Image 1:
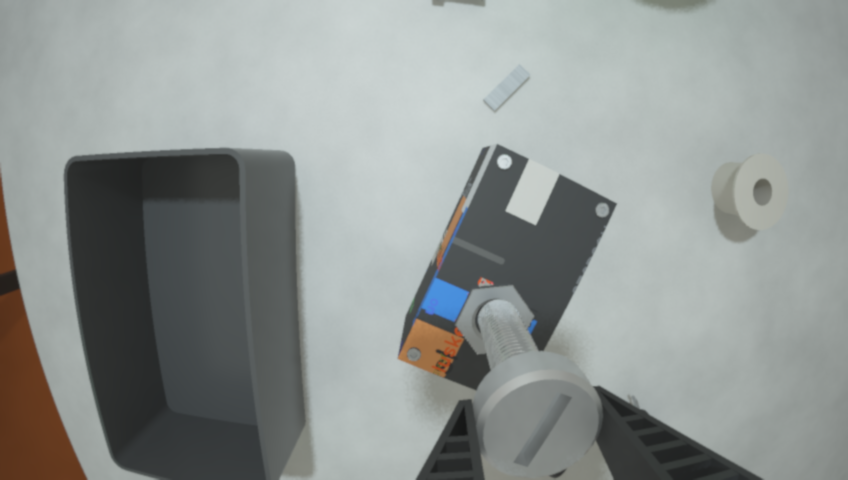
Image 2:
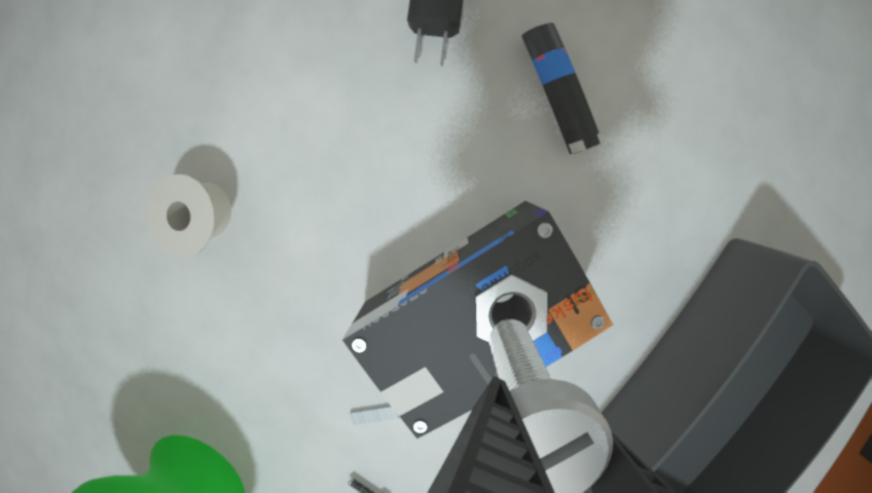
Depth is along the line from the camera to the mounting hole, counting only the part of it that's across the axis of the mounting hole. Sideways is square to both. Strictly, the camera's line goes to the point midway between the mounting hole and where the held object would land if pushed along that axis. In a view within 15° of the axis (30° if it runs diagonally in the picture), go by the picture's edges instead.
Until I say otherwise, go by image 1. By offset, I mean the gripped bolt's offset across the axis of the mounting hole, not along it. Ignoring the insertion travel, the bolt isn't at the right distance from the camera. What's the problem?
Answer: It's too close to the camera.
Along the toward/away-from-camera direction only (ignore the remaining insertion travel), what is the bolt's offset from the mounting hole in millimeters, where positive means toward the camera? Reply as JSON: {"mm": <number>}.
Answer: {"mm": 6}
